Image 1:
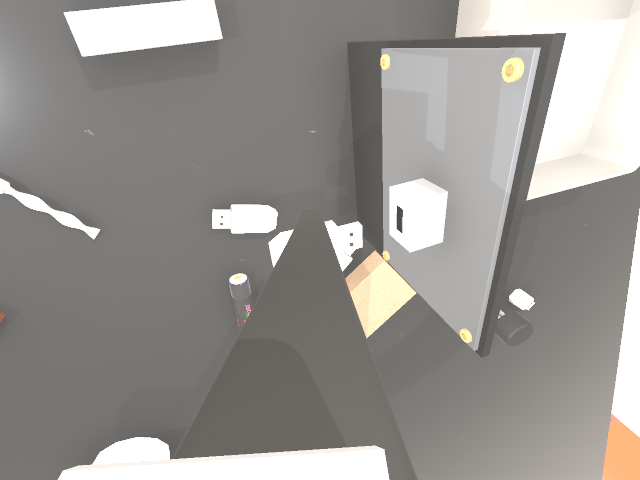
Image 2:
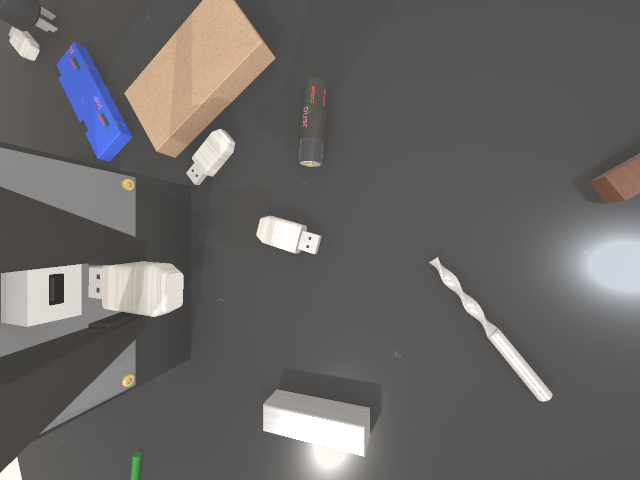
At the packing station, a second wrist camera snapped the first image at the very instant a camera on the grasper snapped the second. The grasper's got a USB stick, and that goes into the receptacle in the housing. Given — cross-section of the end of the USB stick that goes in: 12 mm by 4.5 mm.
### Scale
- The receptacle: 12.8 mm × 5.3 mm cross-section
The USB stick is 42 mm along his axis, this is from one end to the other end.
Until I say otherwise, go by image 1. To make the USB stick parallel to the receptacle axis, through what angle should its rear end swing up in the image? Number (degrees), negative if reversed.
-1

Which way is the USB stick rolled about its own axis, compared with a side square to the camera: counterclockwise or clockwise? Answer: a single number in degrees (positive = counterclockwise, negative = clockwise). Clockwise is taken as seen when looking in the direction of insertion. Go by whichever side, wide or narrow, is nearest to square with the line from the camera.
-33

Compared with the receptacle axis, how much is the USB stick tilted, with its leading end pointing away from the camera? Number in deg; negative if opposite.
1

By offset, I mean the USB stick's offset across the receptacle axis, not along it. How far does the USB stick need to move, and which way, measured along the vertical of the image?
2 mm toward the top

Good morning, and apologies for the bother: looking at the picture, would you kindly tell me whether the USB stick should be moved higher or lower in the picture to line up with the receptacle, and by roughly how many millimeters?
Higher, by 2 mm

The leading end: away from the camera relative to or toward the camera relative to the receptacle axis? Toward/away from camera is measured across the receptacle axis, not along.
away

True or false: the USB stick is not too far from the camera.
False
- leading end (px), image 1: [360, 234]
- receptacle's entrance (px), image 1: [399, 219]
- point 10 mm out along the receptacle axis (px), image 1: [380, 225]
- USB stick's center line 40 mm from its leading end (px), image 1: [277, 256]
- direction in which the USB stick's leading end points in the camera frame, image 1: [0.94, -0.24, 0.24]
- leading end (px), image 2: [94, 281]
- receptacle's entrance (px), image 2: [56, 289]
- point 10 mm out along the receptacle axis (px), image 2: [72, 290]
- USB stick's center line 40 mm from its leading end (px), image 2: [170, 290]
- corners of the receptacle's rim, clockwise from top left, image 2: [48, 274], [64, 273], [64, 303], [48, 305]
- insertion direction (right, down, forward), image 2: [-0.94, 0.00, 0.33]
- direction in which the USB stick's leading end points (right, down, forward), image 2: [-0.94, -0.03, 0.33]
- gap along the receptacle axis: 0.019 m
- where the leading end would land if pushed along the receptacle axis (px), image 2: [64, 279]
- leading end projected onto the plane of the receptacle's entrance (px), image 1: [396, 223]

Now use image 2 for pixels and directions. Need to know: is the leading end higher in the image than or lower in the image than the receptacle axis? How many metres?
higher, 0.004 m
